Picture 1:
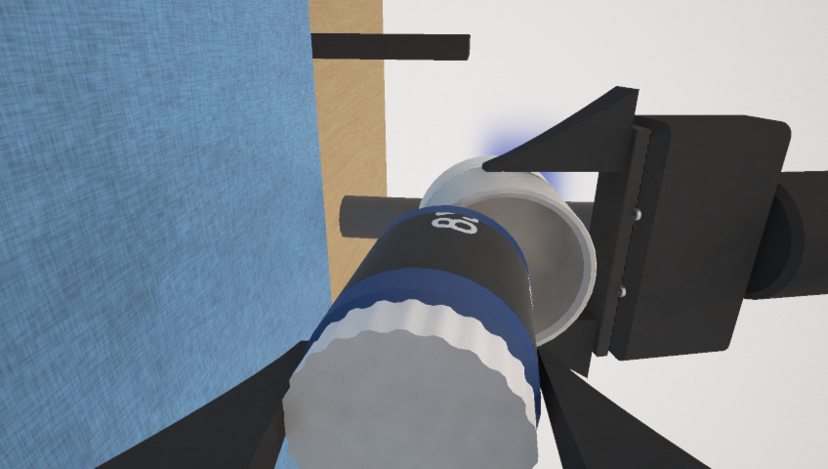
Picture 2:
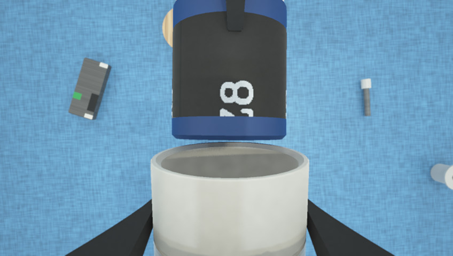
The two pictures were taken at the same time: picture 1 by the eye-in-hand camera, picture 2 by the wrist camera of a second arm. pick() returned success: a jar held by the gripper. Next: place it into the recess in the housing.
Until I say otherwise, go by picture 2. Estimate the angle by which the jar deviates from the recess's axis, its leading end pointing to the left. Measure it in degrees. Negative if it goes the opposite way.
0

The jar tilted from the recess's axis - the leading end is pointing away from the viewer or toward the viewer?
toward

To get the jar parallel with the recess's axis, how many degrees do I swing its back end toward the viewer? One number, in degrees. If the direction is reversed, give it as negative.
8

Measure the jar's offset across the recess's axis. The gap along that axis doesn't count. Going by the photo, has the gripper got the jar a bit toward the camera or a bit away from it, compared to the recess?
A bit away from the camera, 20.4 mm.
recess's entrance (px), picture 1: [503, 276]
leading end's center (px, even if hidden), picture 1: [447, 280]
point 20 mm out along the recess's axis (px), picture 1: [511, 303]
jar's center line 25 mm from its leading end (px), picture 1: [437, 315]
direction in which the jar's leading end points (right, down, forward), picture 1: [0.17, -0.35, 0.92]
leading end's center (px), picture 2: [228, 138]
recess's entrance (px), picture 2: [229, 155]
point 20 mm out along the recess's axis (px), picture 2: [229, 109]
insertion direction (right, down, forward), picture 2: [0.00, 0.99, 0.13]
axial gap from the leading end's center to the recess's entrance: 4.0 mm
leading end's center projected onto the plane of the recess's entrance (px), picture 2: [228, 146]
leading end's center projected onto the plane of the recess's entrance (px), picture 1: [446, 275]

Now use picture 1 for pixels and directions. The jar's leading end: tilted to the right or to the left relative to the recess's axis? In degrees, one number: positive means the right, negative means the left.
8

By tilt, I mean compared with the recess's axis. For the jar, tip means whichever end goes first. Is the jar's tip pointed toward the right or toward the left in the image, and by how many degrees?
Toward the right, 8°

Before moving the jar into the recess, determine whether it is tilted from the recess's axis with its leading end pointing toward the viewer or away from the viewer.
away

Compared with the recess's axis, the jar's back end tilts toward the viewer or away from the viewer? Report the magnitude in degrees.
2° toward

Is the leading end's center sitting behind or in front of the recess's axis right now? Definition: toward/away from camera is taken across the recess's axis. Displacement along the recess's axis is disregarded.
in front

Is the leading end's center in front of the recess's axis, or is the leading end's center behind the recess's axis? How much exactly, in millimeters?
4.2 mm in front
